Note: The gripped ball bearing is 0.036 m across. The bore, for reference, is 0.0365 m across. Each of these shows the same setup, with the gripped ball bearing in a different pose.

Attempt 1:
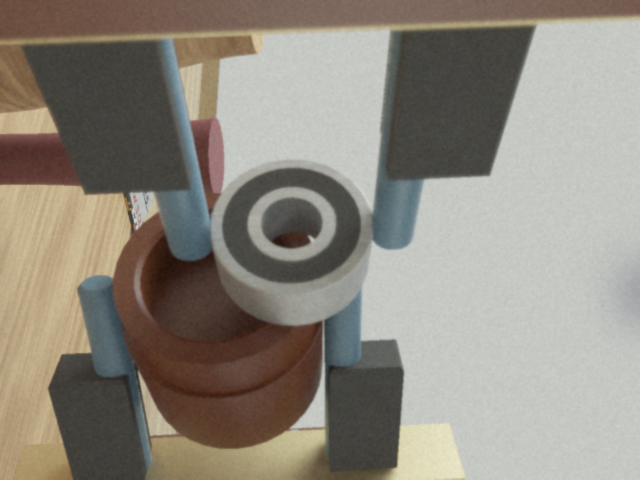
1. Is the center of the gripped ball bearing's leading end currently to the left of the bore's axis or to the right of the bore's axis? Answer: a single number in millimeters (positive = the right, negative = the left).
18.6

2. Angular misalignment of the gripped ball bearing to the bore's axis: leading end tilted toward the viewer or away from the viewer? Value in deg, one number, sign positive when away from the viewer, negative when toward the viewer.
3.7

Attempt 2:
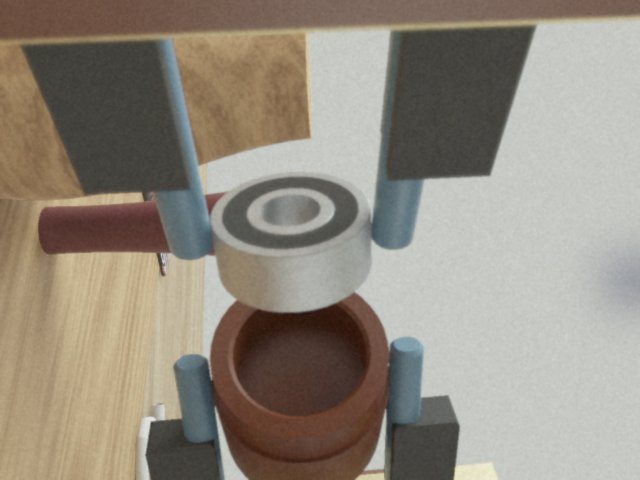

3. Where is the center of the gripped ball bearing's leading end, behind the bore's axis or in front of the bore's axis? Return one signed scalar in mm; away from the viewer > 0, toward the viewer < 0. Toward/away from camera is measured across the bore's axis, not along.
5.4

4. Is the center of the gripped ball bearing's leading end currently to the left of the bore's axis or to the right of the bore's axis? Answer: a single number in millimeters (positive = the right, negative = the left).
-0.1

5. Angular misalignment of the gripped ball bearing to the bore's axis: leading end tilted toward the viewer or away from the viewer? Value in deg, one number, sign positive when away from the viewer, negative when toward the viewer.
-20.0

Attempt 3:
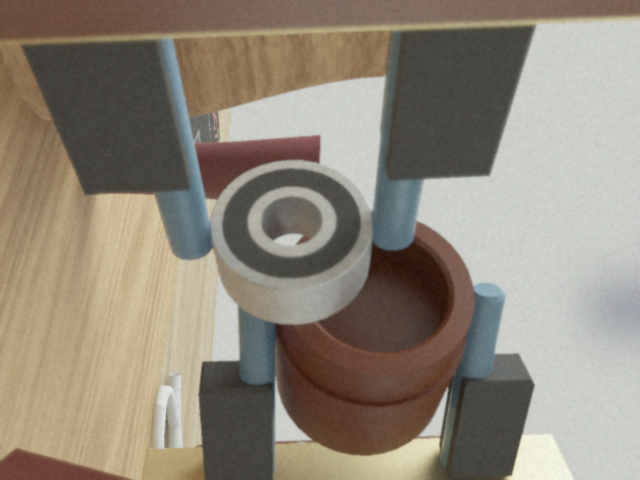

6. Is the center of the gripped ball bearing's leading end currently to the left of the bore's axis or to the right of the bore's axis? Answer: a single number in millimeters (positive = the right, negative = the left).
-21.3

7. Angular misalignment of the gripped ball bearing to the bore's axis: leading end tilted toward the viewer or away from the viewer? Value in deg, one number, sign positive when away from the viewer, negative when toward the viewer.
1.0

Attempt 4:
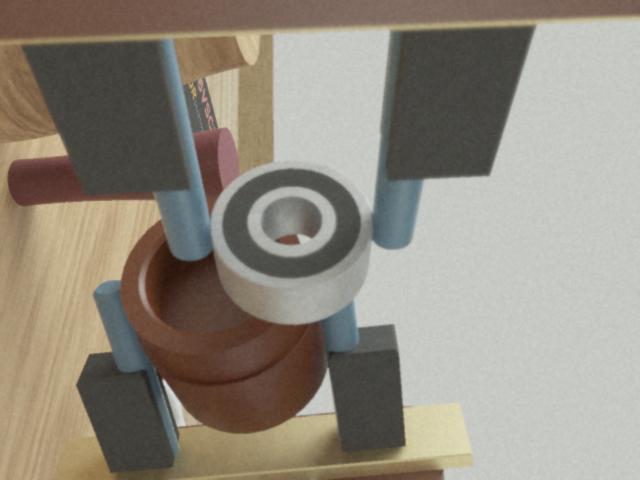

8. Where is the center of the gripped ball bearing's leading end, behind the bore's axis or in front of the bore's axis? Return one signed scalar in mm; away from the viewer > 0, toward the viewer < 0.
-14.2

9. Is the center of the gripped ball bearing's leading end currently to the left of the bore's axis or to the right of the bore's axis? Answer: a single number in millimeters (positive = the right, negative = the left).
20.1
